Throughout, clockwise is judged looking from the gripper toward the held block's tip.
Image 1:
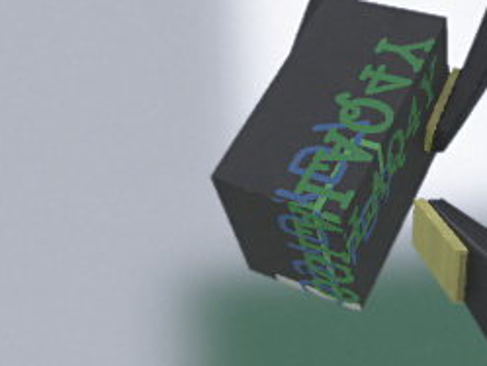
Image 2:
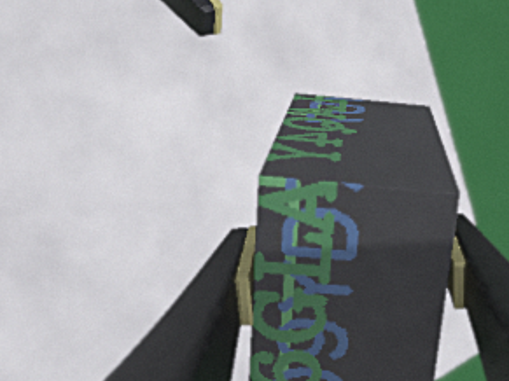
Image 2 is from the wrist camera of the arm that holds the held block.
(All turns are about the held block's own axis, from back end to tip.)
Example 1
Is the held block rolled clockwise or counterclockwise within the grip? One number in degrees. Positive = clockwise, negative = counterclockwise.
8

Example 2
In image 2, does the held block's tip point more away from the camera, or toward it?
Away
